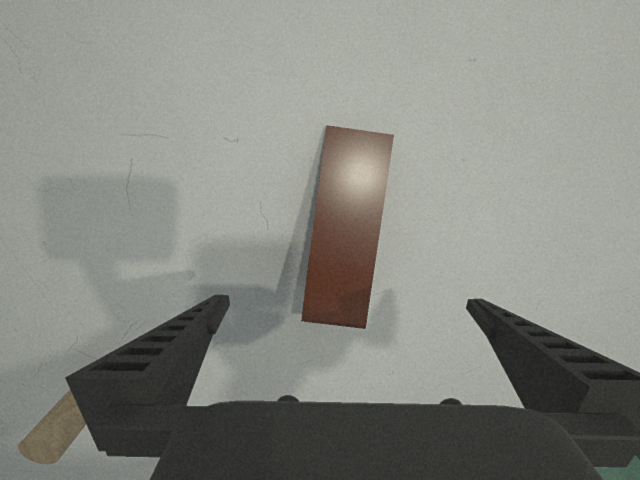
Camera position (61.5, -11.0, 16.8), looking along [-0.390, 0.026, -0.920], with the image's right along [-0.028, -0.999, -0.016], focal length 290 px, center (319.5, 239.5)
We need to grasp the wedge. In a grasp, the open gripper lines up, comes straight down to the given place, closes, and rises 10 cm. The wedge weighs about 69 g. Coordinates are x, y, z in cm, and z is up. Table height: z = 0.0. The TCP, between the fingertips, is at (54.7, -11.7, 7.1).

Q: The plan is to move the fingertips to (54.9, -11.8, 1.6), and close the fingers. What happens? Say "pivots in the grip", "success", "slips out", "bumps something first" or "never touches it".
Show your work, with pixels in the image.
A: Open fingertips: (259, 241) and (424, 243)
Their height above the table: 1.6 cm
Way in: clear.
The fingers overlap it by 1.0 cm from their tips.
Width at the pads: 3.6 cm
Once gripped, the pads press on it about 5° from head-on.
Weight: about 69 g
Center of mass: (341, 248), 0.5 cm horizontally from the middle of where it's gripped
The pads can hold that.
Answer: success

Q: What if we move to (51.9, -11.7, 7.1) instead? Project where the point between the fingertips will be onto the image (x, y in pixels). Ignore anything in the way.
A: (347, 355)

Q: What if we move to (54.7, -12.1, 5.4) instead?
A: (354, 278)
